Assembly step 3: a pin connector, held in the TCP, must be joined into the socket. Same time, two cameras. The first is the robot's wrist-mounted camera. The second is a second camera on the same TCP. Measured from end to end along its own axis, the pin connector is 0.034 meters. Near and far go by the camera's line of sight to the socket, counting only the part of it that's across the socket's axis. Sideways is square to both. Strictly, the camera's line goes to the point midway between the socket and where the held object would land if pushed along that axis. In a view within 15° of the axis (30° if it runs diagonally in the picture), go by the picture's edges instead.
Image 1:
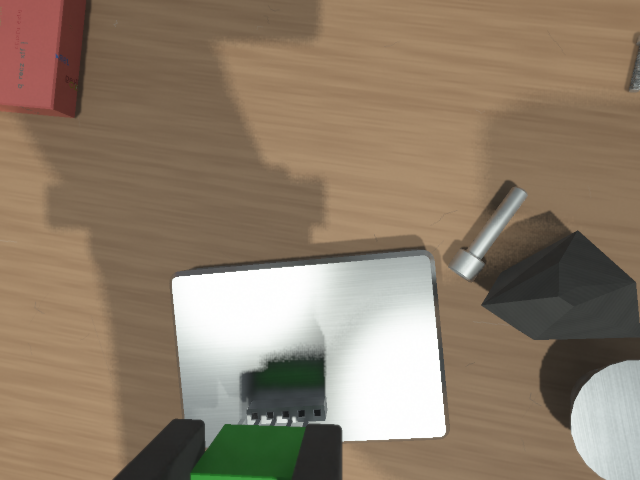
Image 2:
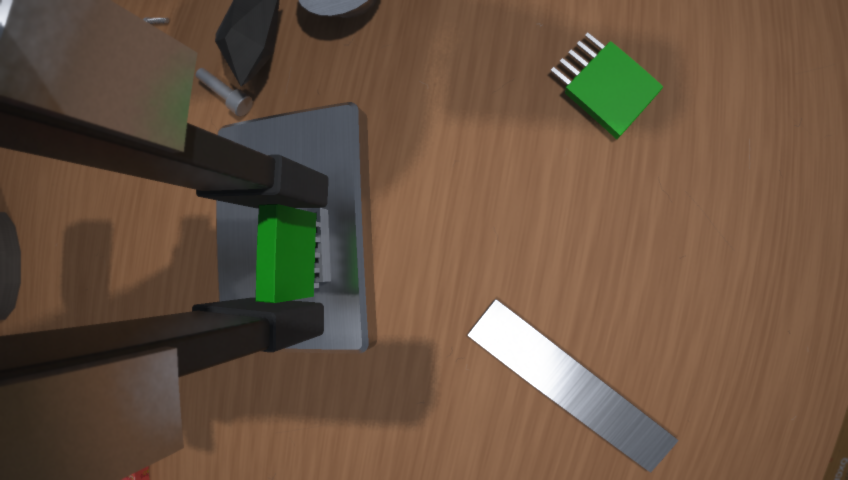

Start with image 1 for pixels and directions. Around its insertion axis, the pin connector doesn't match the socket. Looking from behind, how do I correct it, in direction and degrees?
Counter-clockwise by 5°
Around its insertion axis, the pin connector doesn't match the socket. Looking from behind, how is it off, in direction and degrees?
Clockwise by 5°
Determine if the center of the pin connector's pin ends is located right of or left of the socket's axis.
Left
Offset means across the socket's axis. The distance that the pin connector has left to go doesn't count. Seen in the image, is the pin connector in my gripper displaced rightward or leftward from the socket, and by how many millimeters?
Leftward, 2.3 mm
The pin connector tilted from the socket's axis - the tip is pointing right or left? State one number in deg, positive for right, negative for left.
0
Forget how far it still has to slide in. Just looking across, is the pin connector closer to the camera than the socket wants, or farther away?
farther away
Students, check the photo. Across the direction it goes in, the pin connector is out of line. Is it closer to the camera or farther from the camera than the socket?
Farther
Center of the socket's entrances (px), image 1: x=285, y=414
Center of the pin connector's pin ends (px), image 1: x=274, y=422
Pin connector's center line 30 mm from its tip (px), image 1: x=249, y=477
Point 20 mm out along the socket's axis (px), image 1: x=272, y=447
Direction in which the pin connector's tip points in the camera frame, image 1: [0.10, -0.01, 1.00]
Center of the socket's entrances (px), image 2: x=314, y=245
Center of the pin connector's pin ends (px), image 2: x=317, y=255
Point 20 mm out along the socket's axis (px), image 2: x=286, y=242
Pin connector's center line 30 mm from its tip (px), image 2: x=273, y=253
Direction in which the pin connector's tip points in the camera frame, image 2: [0.21, 0.03, 0.98]
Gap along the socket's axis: 1.1 mm
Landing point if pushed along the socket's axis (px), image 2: x=319, y=255
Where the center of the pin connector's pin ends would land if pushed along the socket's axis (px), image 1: x=275, y=420
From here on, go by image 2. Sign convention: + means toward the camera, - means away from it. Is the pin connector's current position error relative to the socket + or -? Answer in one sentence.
The error is +.
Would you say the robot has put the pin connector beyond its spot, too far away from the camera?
No
